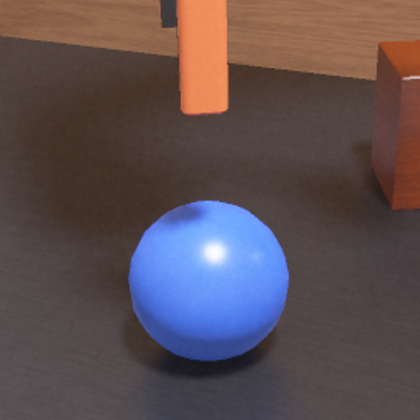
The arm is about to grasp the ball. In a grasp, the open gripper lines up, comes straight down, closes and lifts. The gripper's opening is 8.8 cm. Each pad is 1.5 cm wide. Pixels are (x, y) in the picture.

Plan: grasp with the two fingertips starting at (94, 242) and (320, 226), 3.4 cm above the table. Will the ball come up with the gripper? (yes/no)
no
